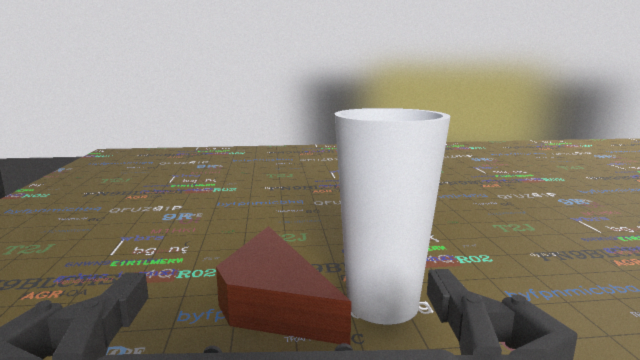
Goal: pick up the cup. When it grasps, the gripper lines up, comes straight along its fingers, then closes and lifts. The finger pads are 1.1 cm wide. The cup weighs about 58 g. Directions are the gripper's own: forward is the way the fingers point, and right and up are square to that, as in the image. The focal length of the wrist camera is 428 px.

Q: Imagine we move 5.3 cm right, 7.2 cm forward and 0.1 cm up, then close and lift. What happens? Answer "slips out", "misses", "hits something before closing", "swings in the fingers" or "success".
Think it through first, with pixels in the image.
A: Open fingertips: [289, 217] and [485, 215]
Their height above the table: 5.7 cm
Way in: clear.
The fingers overlap it by 2.2 cm from their tips.
Width at the pads: 5.0 cm
Once gripped, the pads press on it about 10° from head-on.
Weight: about 58 g
Center of mass: [386, 215]
The pads can hold that.
Answer: success

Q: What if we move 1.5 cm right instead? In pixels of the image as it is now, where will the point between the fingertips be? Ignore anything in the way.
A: [327, 283]

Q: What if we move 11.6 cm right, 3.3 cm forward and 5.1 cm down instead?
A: [522, 337]

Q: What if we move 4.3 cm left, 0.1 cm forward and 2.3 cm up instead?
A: [173, 227]

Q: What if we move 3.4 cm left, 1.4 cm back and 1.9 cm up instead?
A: [187, 255]
